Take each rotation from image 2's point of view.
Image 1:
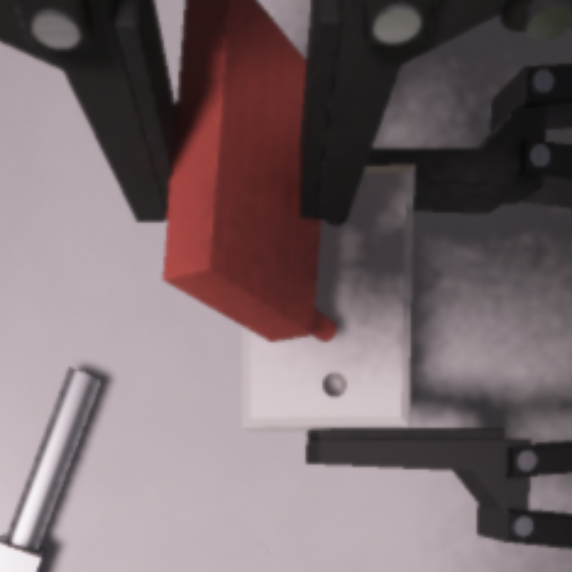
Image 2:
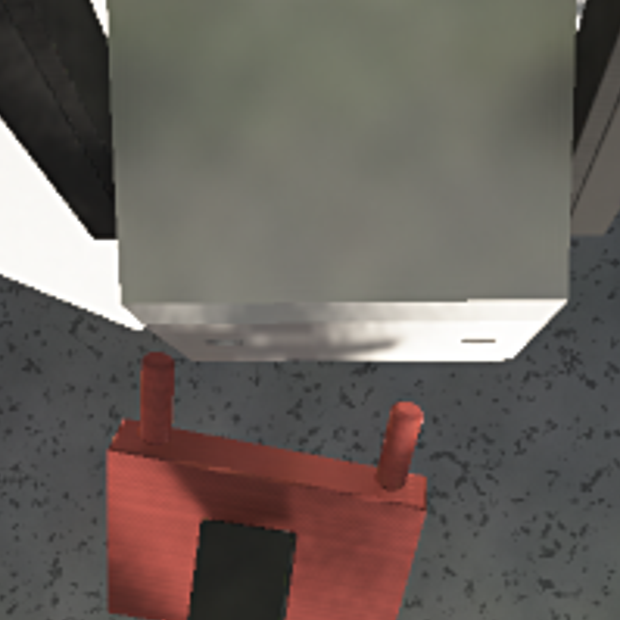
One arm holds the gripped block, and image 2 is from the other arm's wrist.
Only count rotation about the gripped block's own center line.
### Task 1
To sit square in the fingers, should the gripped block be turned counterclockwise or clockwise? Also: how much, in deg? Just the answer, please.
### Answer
5° clockwise
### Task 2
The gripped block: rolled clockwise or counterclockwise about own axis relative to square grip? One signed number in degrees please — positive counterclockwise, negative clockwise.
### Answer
5
